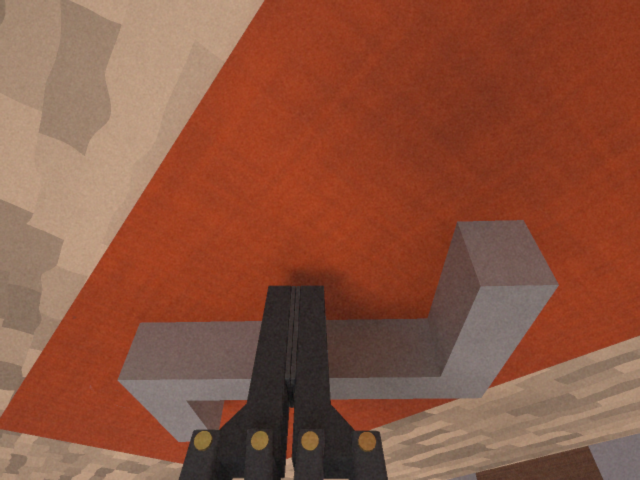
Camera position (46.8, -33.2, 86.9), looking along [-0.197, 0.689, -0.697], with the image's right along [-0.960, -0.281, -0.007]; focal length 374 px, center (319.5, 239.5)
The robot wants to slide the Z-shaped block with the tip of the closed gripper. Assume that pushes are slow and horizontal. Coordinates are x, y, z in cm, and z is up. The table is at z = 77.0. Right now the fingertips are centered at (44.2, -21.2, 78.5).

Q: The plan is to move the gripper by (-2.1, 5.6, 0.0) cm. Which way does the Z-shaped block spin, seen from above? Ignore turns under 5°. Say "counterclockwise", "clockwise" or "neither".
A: neither

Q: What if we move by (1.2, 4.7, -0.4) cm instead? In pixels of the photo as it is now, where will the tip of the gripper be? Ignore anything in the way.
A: (250, 346)

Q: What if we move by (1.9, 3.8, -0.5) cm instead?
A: (239, 332)
